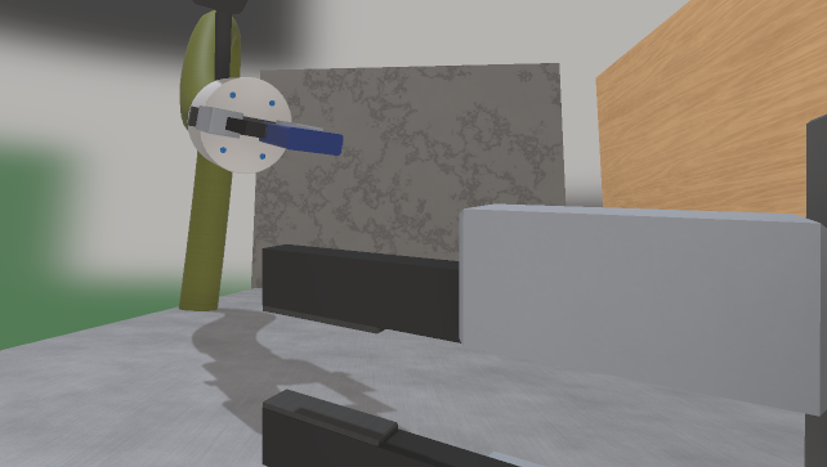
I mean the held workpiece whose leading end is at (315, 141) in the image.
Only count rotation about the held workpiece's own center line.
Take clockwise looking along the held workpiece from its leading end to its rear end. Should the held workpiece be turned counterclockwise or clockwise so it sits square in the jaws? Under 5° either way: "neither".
neither
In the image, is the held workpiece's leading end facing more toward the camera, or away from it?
Toward
